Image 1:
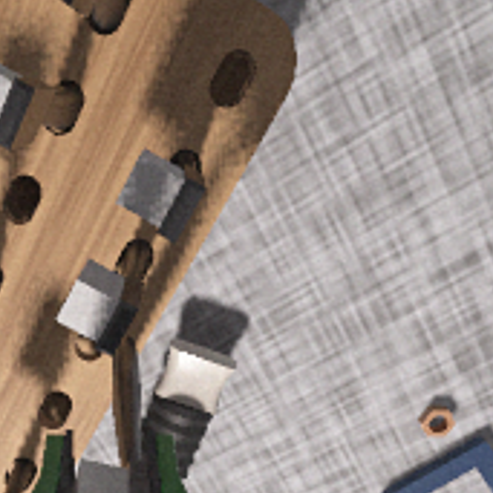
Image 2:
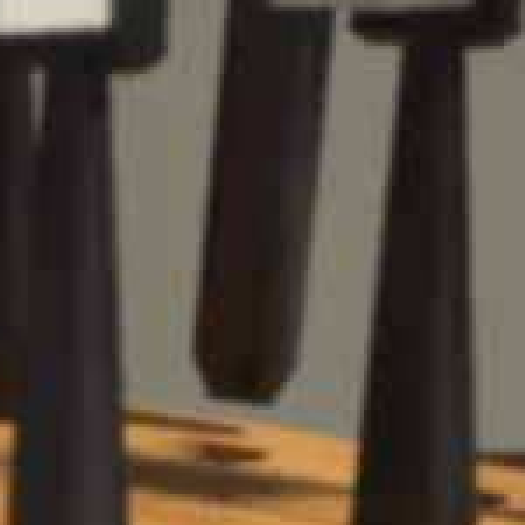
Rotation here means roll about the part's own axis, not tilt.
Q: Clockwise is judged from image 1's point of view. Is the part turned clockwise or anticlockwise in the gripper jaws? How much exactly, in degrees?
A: 15° clockwise
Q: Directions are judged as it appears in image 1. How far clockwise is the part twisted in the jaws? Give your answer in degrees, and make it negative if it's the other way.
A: 15
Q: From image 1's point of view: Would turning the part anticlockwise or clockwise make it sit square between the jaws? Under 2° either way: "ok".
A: Anticlockwise
